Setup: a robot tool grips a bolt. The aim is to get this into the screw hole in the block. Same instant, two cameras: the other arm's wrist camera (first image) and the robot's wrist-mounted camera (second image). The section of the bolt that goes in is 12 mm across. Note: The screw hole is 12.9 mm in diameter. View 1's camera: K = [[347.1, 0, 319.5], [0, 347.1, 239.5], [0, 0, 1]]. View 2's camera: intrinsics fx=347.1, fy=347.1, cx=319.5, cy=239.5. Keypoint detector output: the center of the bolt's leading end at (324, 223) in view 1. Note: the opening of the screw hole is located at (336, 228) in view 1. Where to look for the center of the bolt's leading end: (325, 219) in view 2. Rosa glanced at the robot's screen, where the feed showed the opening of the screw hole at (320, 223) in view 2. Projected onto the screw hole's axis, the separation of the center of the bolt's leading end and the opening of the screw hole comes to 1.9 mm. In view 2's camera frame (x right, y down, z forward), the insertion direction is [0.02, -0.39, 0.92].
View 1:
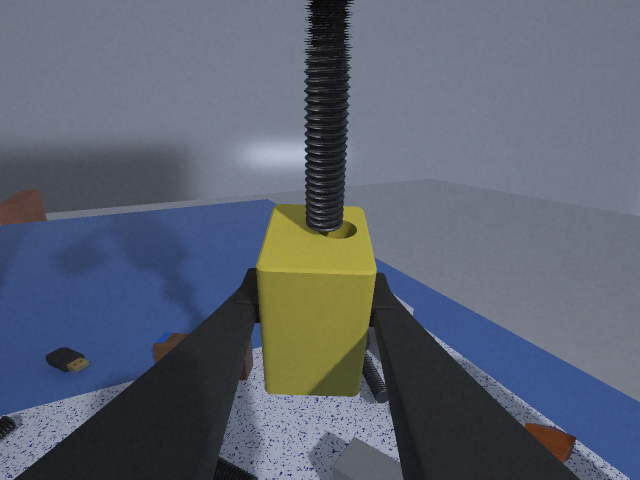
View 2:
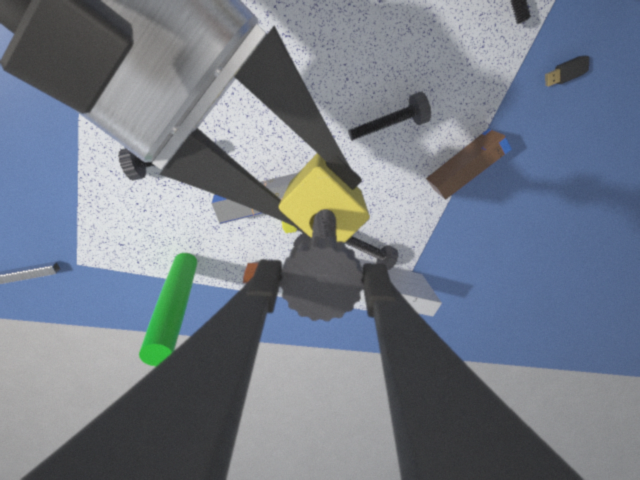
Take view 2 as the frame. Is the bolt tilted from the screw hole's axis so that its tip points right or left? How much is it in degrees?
0.5 degrees right

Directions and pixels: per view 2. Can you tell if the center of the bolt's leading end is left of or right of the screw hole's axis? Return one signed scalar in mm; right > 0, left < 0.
2.4

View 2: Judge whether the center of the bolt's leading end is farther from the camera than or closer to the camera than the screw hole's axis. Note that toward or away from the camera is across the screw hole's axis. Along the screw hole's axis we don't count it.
Closer

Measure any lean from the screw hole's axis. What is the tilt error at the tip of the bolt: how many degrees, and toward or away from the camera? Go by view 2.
2.2° away from the camera
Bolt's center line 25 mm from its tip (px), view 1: (325, 144)
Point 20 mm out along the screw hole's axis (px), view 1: (340, 167)
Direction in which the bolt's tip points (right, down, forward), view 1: [-0.01, 0.84, 0.54]
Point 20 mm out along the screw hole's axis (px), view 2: (319, 237)
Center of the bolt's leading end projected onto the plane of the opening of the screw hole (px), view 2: (325, 217)
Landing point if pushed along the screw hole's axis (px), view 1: (324, 228)

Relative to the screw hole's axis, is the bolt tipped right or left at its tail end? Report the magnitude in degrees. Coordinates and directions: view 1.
1.2 degrees left
